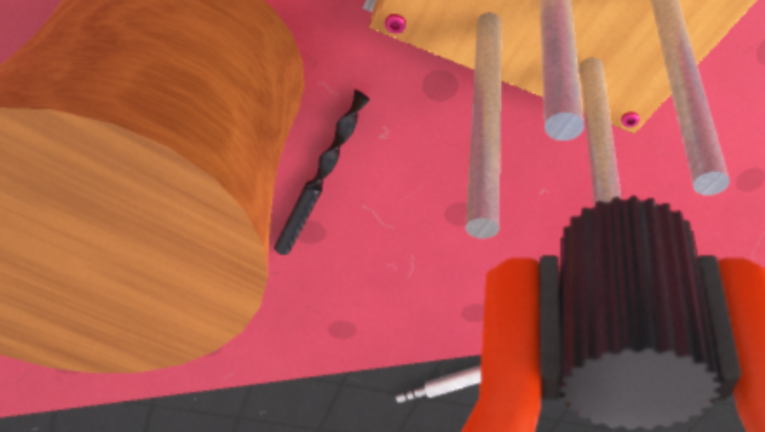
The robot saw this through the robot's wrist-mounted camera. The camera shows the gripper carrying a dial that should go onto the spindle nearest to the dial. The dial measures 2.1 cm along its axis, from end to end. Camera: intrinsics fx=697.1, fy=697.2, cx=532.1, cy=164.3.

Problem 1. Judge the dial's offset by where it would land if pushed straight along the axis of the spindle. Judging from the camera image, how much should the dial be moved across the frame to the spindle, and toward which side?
7 mm toward the left

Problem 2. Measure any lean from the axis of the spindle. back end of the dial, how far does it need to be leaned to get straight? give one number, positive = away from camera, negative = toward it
+5°

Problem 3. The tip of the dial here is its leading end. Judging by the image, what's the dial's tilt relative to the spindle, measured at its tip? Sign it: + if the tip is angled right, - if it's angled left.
3°

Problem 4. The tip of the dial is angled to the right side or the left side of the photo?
It is angled to the right side.

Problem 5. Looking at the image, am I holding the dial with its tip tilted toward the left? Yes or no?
No

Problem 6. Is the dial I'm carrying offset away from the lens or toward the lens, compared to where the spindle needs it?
It's offset toward the lens.

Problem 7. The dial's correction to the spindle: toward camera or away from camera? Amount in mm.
Away from camera, 7 mm.

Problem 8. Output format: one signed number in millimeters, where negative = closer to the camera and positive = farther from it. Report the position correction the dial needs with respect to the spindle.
7
